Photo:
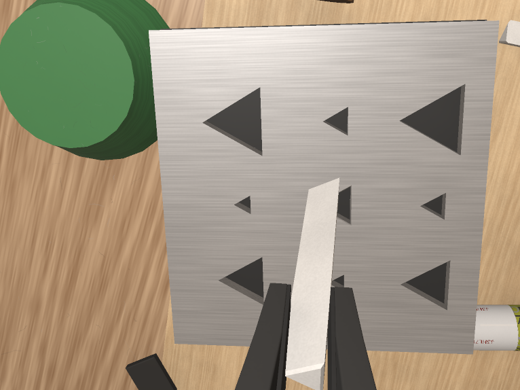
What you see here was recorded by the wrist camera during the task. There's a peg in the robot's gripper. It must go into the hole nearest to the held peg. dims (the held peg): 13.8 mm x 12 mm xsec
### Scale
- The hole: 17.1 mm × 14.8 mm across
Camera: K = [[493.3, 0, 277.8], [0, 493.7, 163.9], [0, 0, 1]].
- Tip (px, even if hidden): (328, 189)
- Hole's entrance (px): (339, 205)
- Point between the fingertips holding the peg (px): (309, 311)
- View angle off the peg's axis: 38°
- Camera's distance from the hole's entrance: 21.4 cm
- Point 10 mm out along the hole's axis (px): (339, 213)
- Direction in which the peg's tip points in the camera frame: [0.15, -0.57, 0.81]
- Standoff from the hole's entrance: 12.2 mm
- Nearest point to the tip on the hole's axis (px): (339, 215)
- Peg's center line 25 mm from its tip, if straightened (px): (329, 210)
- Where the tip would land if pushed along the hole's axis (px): (328, 181)

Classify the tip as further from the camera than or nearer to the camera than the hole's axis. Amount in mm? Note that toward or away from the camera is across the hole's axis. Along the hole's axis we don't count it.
Nearer, 11.0 mm

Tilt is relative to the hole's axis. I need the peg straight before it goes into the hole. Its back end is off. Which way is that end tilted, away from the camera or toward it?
Away from the camera.

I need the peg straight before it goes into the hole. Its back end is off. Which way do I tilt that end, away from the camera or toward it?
Toward the camera.

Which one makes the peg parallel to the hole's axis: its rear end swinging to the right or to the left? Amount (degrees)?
Right, 5°

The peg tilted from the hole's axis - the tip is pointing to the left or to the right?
Right
